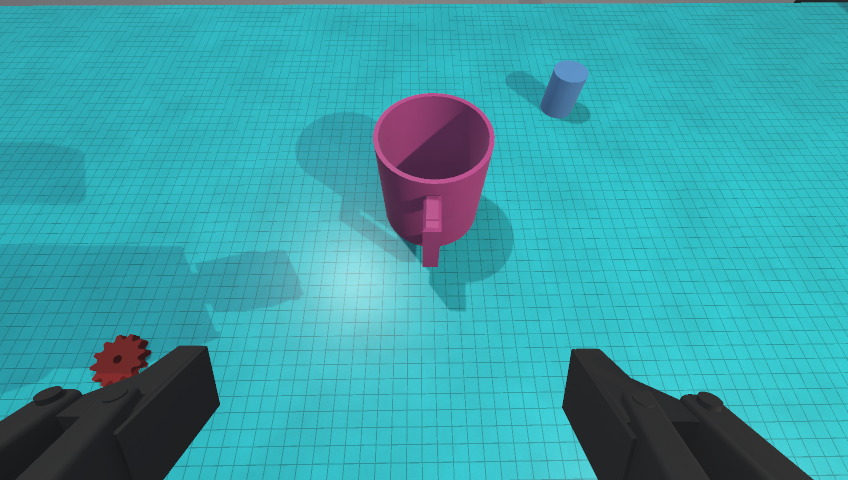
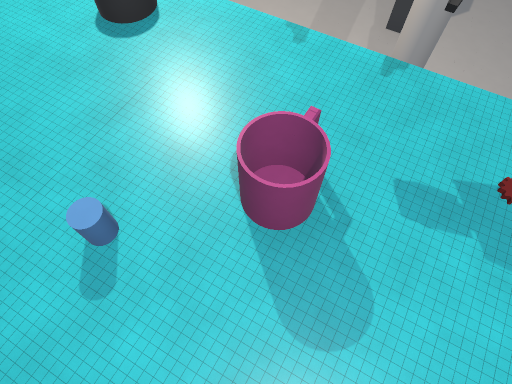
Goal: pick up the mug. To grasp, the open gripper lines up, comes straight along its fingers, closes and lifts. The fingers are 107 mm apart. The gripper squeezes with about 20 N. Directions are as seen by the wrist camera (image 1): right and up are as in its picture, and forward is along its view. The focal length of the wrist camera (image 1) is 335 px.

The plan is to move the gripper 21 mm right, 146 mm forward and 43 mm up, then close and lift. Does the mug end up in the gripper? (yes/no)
yes

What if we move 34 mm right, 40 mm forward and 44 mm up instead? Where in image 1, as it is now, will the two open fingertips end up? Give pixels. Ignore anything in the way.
(354, 234) and (606, 236)

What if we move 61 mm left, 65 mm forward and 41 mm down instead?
(173, 405) and (388, 407)
